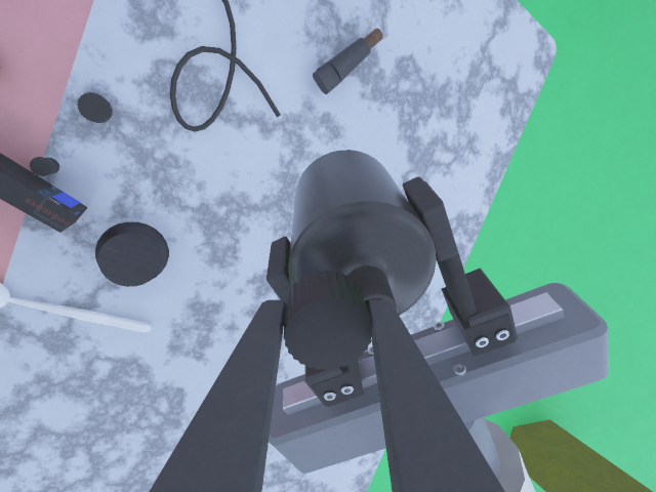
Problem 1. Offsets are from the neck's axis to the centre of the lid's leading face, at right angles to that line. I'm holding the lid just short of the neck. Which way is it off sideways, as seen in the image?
Left.

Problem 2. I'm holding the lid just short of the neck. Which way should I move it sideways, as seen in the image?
Right.

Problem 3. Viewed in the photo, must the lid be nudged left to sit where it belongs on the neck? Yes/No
No

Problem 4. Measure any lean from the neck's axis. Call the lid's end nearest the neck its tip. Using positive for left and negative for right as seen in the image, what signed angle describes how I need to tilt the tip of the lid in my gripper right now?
-3.3°

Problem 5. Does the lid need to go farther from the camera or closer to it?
Farther from the camera, by 6.9 mm.

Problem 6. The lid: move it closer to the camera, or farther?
Farther

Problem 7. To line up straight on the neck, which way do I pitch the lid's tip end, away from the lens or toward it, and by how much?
Toward the lens, 3.7°

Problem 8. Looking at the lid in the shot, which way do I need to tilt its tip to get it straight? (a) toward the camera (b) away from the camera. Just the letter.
a

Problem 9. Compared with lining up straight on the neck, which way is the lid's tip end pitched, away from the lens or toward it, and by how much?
Away from the lens, 3.7°
